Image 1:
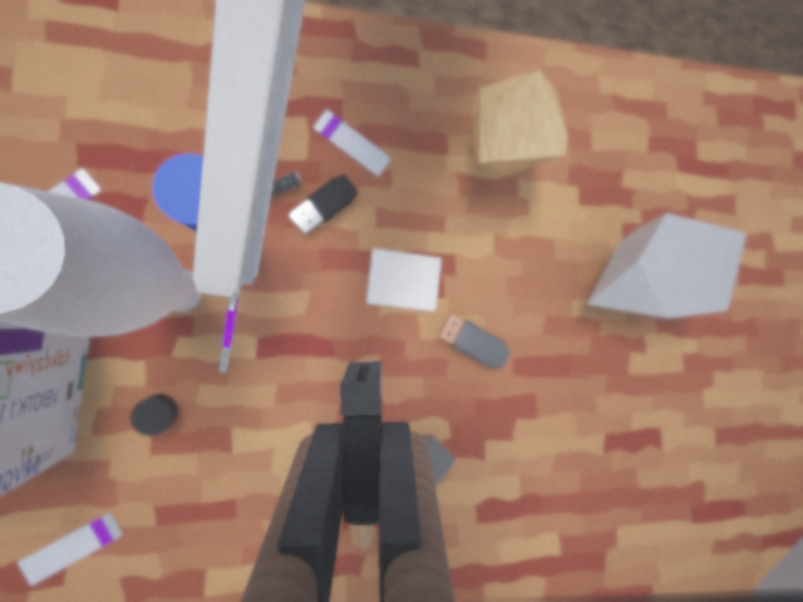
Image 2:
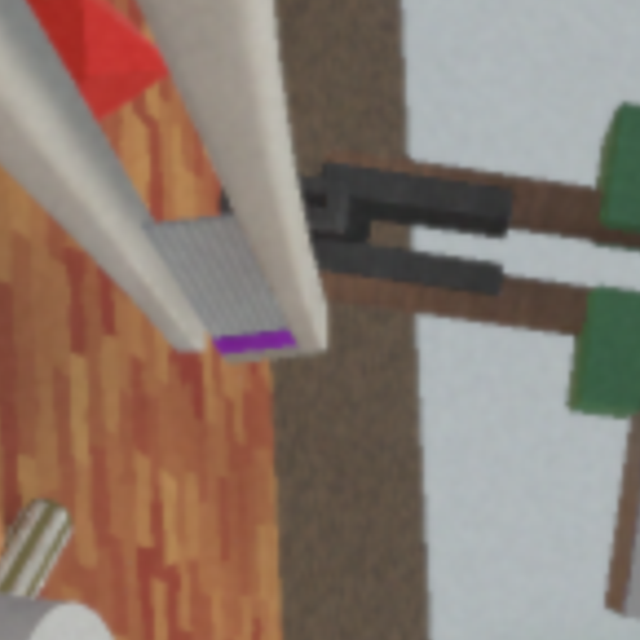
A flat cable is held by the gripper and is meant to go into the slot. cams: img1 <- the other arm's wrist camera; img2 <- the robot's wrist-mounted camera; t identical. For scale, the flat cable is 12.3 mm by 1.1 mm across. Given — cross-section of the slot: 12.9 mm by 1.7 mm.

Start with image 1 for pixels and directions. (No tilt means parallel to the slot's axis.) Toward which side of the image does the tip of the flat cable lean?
Left
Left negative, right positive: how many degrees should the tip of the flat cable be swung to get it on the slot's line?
10°
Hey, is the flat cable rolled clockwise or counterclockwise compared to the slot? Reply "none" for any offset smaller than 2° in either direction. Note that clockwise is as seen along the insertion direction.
Counterclockwise
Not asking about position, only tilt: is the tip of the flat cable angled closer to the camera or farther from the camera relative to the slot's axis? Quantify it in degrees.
Farther, 6°
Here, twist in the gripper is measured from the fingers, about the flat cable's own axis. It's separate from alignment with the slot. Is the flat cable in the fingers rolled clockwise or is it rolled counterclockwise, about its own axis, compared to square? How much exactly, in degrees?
Counterclockwise, 7°
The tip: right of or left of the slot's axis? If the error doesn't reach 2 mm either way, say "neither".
Left
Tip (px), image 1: [225, 360]
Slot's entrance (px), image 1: [362, 371]
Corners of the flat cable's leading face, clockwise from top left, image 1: [225, 350], [231, 350], [226, 372], [219, 372]
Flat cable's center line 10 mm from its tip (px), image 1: [233, 302]
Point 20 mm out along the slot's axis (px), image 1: [360, 257]
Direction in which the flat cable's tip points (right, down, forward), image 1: [-0.18, 0.98, 0.13]
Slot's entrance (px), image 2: [280, 195]
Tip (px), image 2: [270, 355]
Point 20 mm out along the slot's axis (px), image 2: [238, 148]
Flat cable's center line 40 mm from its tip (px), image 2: [204, 228]
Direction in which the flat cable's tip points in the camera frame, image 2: [0.00, 0.15, 0.99]
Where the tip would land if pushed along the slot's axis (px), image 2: [276, 358]
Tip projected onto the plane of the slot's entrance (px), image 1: [226, 377]
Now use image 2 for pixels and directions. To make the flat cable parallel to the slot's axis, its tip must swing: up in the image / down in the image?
Up
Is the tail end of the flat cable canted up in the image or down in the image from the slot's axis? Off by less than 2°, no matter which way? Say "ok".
Up
